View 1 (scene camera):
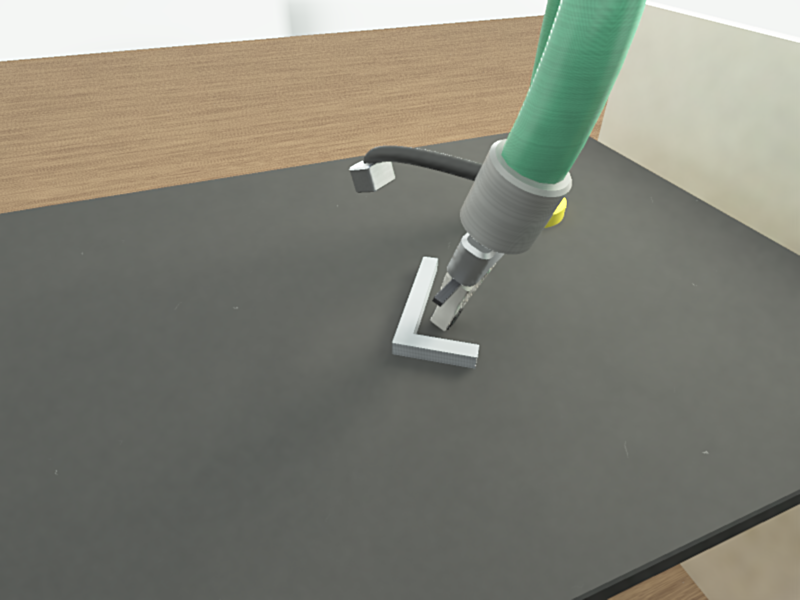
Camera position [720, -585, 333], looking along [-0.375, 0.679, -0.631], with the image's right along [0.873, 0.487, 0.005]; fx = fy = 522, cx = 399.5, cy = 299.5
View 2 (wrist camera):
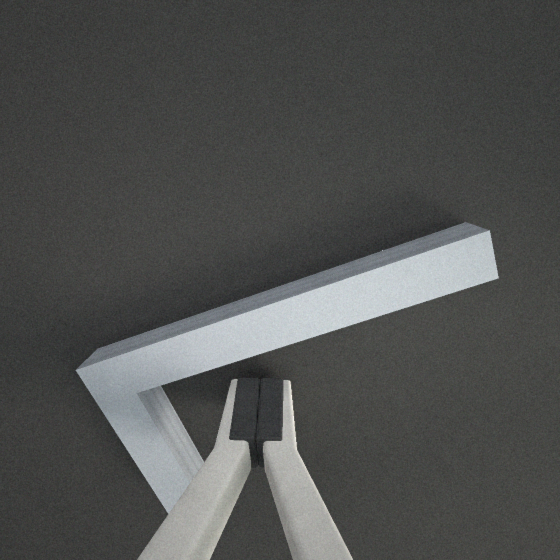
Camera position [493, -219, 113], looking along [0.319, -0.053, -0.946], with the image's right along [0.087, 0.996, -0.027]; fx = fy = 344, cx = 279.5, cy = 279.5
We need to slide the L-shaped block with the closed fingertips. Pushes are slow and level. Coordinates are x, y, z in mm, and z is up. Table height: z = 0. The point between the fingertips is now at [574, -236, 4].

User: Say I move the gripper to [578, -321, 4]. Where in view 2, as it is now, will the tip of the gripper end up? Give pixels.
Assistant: [47, 415]

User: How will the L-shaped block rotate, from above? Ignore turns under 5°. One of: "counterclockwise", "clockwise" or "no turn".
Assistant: clockwise

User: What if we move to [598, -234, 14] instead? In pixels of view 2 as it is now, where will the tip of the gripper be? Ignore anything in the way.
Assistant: [271, 465]

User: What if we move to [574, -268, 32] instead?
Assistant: [150, 458]

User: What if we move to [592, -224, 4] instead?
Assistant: [297, 430]
